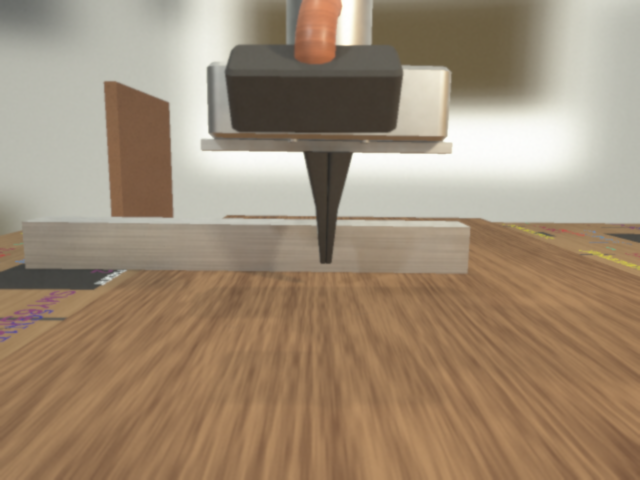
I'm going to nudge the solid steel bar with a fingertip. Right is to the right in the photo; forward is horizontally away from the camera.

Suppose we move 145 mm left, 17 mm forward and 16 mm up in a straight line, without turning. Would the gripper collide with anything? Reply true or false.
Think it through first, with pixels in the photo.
Path of the gripper's tip: [325, 263] to [62, 225]
Height above the table: 13 mm to 29 mm
Nothing is in the way.
Answer: false
